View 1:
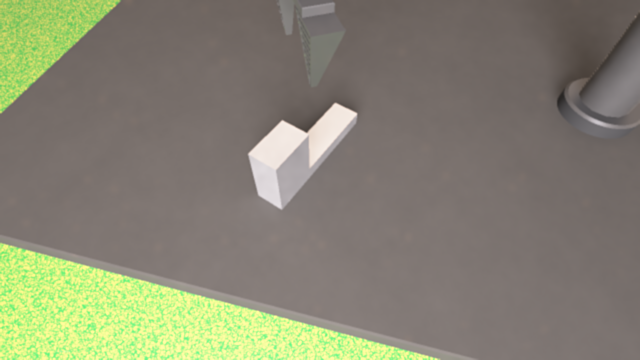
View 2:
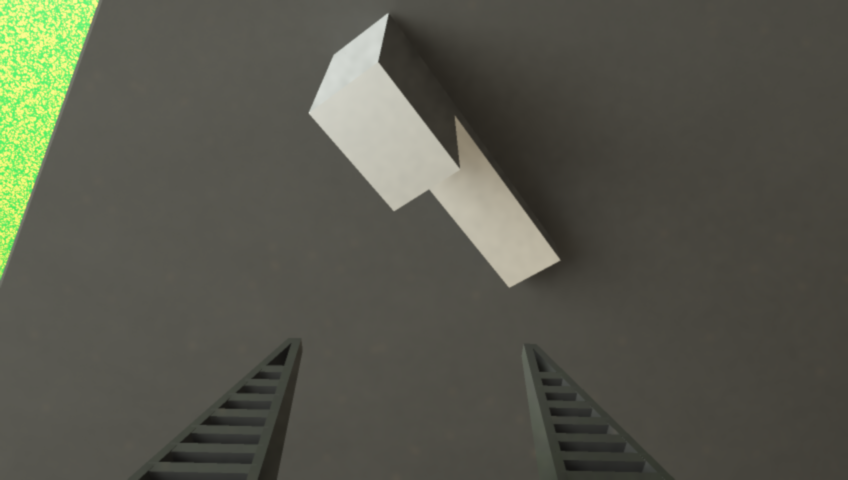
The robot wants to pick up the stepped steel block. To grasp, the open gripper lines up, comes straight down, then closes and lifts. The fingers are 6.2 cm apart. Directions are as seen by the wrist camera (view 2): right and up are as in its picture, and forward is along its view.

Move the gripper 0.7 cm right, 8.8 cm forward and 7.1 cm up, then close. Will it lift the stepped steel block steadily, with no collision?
No
